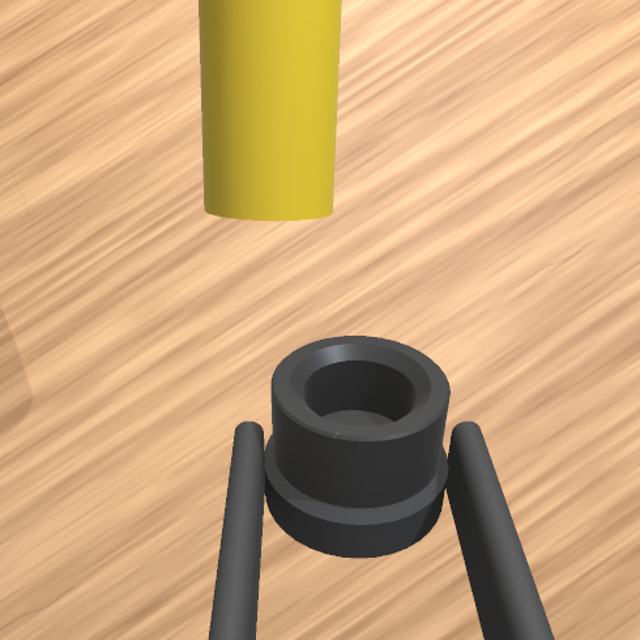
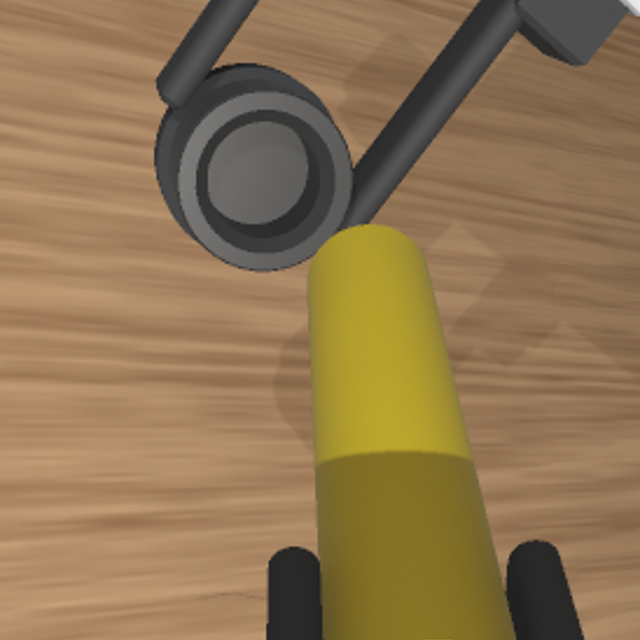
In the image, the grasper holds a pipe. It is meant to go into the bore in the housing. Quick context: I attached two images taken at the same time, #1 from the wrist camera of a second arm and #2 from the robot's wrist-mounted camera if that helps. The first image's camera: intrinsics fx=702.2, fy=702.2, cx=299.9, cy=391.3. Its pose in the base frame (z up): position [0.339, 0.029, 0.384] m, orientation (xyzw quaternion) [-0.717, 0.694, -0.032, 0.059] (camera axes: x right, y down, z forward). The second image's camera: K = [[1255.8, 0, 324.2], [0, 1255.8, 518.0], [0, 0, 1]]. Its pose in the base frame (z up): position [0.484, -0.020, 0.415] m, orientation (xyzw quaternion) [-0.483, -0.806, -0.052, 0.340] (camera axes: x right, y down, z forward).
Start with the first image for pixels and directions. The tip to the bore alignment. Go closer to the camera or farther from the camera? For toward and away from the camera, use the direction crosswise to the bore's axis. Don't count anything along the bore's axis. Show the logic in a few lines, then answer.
The first image: tip at x=268, y=210, bore at x=360, y=381
The second image: tip at x=368, y=283, bore at x=266, y=183
Let g be the gap along the axis, d the offset away from the first image's camera, and s the offset to the right in the first image
s ≈ -12.9 mm
In the first image it looks 21.1 mm out along the axis: 0.82 g + 0.58 d + 0.04 s = 21.1
In the second image it looks 1.8 mm across the axis (right is positive): -0.98 d - 0.19 s = 1.8
Solving: g = 25.9 mm, d = 0.7 mm
Answer: closer

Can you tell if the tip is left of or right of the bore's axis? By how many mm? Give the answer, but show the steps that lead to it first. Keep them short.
Tip at x=268, y=210, bore at x=360, y=381
Gap along the axis ≈ 26.1 mm
Pushed straight in, it lands at x=273, y=377
Its miss has a component of 86.7 px left
Scale that way ≈ 6.71 px/mm
Offset = 86.7 / 6.71 = 12.9 mm
Answer: 12.9 mm left

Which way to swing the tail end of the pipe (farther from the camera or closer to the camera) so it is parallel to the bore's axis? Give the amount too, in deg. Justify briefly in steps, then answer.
If it were straight, the pipe would be seen about 68° from end-on
It's seen about 82° from end-on
Its tail end leans 82 - 68 = 14° farther from the camera, so its tip points closer to the camera
Answer: 14° closer

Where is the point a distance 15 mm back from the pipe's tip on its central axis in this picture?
x=269, y=81

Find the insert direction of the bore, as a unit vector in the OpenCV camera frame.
[0.00, 0.80, 0.59]

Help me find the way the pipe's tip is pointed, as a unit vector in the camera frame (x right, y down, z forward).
[-0.03, 0.92, 0.39]

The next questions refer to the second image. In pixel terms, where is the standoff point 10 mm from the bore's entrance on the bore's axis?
x=277, y=196

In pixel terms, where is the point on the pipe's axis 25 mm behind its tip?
x=380, y=372

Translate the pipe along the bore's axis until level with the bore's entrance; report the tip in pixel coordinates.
x=329, y=239

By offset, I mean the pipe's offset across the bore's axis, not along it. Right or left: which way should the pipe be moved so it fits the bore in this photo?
left

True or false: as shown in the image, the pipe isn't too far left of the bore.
True

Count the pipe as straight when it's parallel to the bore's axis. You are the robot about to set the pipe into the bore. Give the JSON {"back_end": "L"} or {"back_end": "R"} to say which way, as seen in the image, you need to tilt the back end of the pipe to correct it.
{"back_end": "R"}
